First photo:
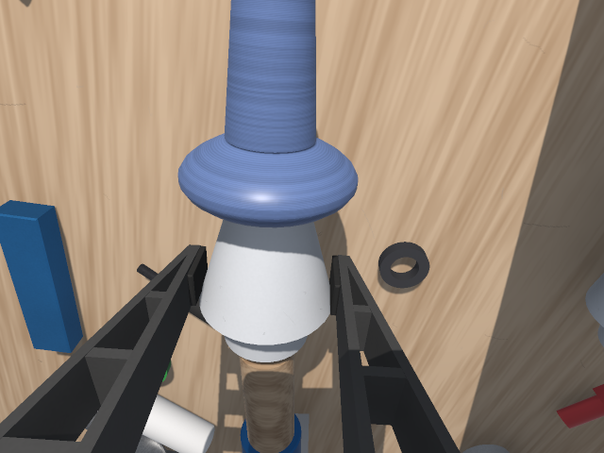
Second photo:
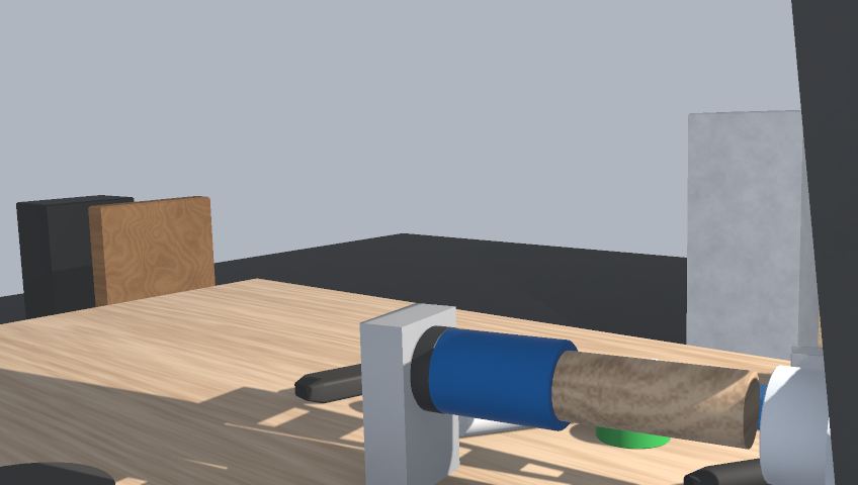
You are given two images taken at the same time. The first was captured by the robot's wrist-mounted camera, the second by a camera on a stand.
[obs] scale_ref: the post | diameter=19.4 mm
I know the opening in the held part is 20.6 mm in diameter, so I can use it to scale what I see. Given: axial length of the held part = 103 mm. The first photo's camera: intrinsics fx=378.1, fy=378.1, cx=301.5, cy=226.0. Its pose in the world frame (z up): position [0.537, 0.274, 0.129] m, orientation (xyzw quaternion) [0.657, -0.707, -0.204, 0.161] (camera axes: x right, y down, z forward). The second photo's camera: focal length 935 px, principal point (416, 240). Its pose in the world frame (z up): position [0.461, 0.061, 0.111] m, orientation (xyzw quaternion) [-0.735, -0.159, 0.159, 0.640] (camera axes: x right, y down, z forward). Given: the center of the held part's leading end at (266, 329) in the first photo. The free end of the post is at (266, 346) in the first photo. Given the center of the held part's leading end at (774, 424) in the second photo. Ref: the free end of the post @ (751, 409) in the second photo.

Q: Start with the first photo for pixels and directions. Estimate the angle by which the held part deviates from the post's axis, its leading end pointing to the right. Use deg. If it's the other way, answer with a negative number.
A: -3
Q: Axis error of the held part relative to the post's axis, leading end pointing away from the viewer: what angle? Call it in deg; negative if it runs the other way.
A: 1
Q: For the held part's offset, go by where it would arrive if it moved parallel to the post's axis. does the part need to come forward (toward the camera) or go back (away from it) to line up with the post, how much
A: forward, 3.0 mm
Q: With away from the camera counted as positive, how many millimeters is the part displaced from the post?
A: 3.0 mm
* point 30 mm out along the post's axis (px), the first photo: (263, 277)
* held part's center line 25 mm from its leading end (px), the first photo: (267, 271)
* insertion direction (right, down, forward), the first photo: [-0.01, 0.86, 0.50]
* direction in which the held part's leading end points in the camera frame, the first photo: [-0.06, 0.86, 0.50]
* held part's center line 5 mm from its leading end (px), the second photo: (795, 427)
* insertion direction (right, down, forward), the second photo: [-0.85, -0.04, 0.52]
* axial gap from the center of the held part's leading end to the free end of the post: 5.3 mm
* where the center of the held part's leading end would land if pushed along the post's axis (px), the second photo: (751, 420)
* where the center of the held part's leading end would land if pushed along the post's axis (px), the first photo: (266, 339)
